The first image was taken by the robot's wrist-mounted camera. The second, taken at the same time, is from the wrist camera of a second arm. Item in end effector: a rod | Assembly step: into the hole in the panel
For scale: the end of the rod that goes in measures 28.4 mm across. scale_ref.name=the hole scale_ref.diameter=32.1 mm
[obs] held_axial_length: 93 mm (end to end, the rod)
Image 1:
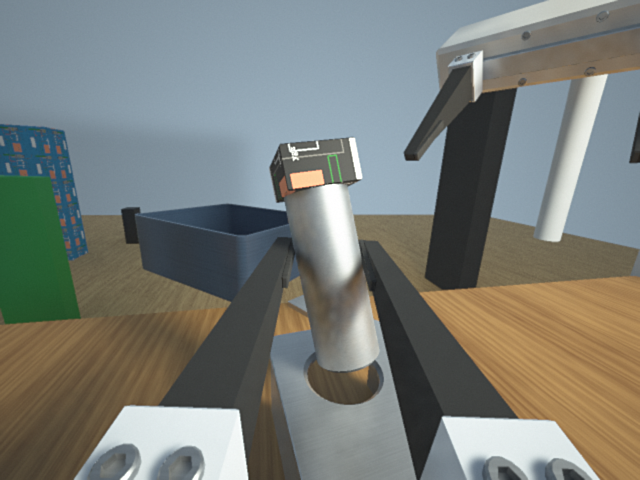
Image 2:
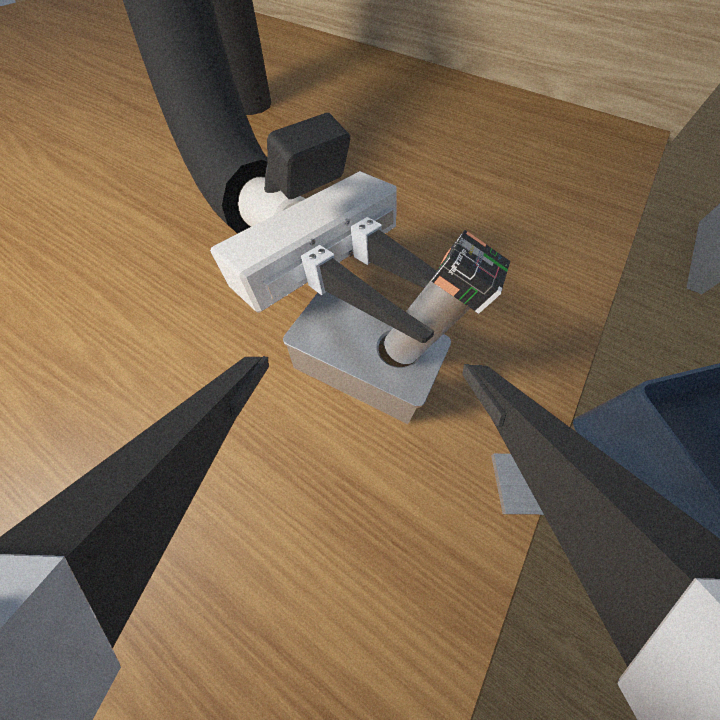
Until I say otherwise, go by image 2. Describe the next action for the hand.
Tilt the rod's upper end 18 degrees left and 6 degrees closer to the camera, pivoting on its leading end. Move the rod 3.4 mm farther from the camera. Then slide it straight in.
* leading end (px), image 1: (348,357)
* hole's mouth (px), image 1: (343,370)
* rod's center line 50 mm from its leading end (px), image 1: (326,249)
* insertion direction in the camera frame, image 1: [-0.04, 0.97, 0.26]
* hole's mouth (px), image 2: (399,347)
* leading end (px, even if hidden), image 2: (400,348)
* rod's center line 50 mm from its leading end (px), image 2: (436,309)
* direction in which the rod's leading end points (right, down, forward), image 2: [-0.34, 0.46, 0.82]
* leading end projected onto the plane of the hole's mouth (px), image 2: (399,351)
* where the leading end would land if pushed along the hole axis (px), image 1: (347,366)

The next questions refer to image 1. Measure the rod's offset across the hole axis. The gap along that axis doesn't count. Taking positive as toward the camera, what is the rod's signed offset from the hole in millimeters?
-3.0 mm

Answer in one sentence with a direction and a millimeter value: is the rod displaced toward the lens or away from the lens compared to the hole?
It is displaced 3.0 mm away from the lens.
